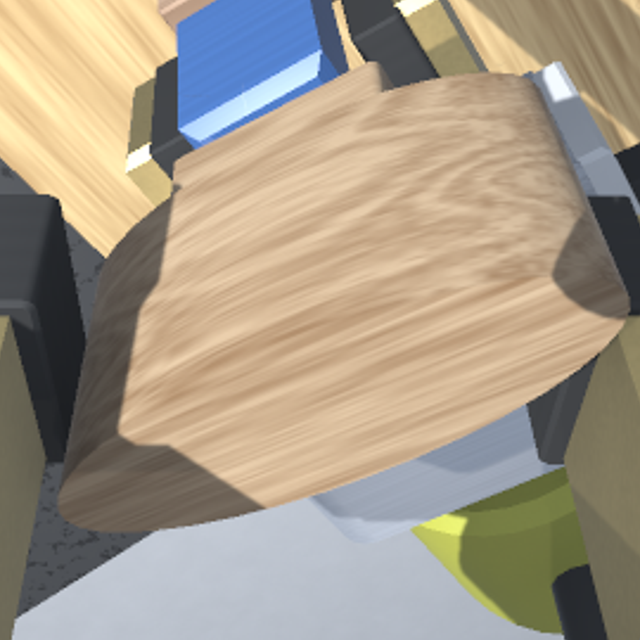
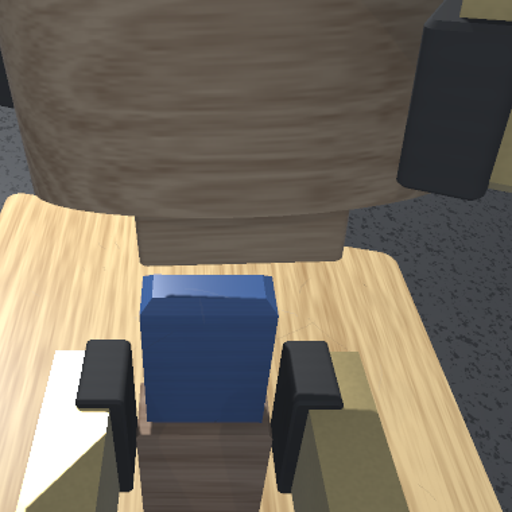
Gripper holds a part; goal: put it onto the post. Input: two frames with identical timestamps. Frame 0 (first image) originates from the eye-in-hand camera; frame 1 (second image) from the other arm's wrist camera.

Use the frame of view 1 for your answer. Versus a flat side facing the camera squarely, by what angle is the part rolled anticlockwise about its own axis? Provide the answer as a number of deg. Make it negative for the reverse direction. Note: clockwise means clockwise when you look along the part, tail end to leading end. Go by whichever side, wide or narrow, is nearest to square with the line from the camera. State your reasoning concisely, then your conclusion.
Across its leading end, its midline runs from [206, 205] to [407, 106]
Square to the camera, that would run from [188, 165] to [419, 150]
So it's rolled about 27° anticlockwise
=> 27

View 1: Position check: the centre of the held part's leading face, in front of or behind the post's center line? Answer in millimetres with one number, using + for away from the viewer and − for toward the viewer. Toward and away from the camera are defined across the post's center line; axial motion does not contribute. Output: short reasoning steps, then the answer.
View 1: leading end at [303, 157], post at [269, 124]
View 2: leading end at [237, 234], post at [208, 286]
Let g be the gap along the axis, d the offset away from view 1's camera, and s the offset to the right in view 1
s ≈ 3.7 mm
In view 1 it looks 4.6 mm out along the axis: 0.59 g + 0.81 d - 0.02 s = 4.6
In view 2 it looks 7.9 mm out along the axis: 0.76 g - 0.6 d - 0.23 s = 7.9
Solving: g = 10.2 mm, d = -1.7 mm
=> -1.7

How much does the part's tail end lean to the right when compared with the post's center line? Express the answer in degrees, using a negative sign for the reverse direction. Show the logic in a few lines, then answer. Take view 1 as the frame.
Leading end at [303, 157]
30 mm back along its center line: [314, 336]
If it were straight, that would be at [335, 341]
The difference has a component of 20.0 px to the left
At about 10.12 px/mm, that's 20.0 / 10.12 = 2.0 mm
Its tail end leans asin(2.0 / 30) = 4° that way, so its leading end points to the right
=> -4

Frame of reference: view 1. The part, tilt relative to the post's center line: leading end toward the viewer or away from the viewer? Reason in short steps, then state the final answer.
Leading end at [303, 157]
30 mm back along its center line: [314, 336]
If it were straight, that would be at [335, 341]
The difference has a component of 7.8 px toward the viewer
At about 6.85 px/mm, that's 7.8 / 6.85 = 1.1 mm
Its tail end leans asin(1.1 / 30) = 2° that way, so its leading end points away from the viewer
=> Away

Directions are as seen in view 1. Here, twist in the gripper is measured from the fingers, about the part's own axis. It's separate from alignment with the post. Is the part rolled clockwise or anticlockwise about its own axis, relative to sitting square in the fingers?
Anticlockwise
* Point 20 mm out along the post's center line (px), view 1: [282, 224]
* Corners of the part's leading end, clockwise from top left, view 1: [170, 161], [375, 56], [436, 154], [240, 246]
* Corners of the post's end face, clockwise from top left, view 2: [153, 274], [262, 274], [266, 298], [152, 297]
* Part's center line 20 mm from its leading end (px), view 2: [239, 99]
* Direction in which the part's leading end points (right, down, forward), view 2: [0.05, 0.76, 0.65]
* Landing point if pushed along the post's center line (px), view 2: [233, 286]
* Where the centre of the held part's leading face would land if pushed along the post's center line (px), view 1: [295, 110]
